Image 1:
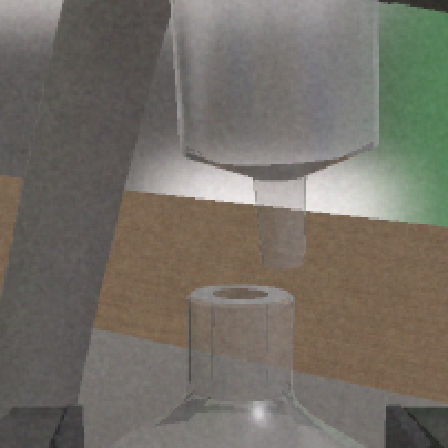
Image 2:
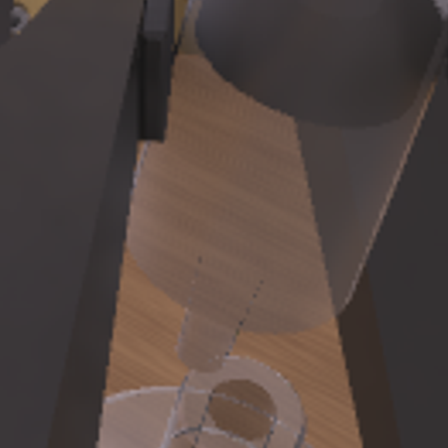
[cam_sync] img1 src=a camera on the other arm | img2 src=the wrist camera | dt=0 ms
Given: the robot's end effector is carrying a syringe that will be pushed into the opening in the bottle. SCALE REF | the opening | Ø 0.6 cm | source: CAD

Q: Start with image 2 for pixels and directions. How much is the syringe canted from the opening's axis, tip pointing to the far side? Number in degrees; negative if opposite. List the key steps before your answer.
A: If it were straight, the syringe would be seen about 40° from end-on
It's seen about 48° from end-on
Its rear end leans 48 - 40 = 8° to the far side, so its tip points to the near side
Answer: -8
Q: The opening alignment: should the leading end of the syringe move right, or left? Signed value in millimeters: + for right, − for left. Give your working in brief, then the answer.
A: Tip at (201, 353), opening at (242, 409)
Gap along the axis ≈ 3.7 mm
Pushed straight in, it lands at (192, 381)
Its miss has a component of 56.8 px left
Scale that way ≈ 11.78 px/mm
Offset = 56.8 / 11.78 = 4.8 mm
Answer: 4.8
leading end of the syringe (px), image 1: (283, 263)
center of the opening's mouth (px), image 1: (240, 293)
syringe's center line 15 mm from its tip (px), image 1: (277, 118)
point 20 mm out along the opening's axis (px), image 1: (241, 104)
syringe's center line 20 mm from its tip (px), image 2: (266, 167)
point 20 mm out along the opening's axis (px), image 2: (299, 248)
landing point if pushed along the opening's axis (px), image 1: (282, 298)
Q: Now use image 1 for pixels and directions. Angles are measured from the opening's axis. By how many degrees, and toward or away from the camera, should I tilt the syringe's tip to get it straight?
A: 7 degrees, toward the camera.
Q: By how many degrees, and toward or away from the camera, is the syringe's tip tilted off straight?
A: 7 degrees, away from the camera.
